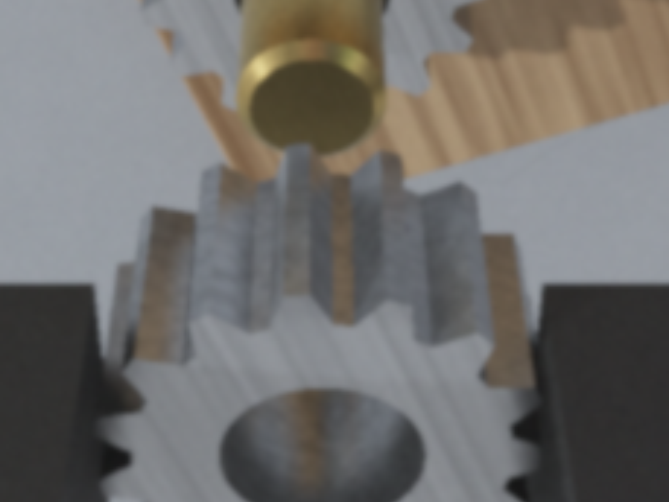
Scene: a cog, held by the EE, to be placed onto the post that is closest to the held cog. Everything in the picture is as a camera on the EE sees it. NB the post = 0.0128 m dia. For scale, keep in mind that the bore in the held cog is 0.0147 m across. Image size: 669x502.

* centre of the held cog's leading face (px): (322, 302)
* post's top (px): (311, 109)
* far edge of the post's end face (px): (311, 156)
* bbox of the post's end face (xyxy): [248, 59, 373, 156]
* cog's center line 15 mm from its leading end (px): (322, 455)
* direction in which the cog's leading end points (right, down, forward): [0.00, -0.58, 0.81]
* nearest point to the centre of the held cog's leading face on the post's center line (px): (310, 239)
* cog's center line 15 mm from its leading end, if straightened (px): (322, 455)
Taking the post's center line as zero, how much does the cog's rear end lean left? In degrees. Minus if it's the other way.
0.0
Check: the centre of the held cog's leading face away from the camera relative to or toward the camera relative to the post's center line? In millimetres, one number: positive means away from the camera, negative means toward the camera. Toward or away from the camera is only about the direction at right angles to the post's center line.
7
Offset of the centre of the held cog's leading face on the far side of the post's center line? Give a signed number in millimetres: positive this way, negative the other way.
7
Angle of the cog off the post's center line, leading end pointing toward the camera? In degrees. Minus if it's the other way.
0.0
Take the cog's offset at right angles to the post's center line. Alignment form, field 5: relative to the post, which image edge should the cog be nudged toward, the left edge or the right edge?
Left edge
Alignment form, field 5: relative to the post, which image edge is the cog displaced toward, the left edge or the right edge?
Right edge
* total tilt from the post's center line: 0.0 degrees
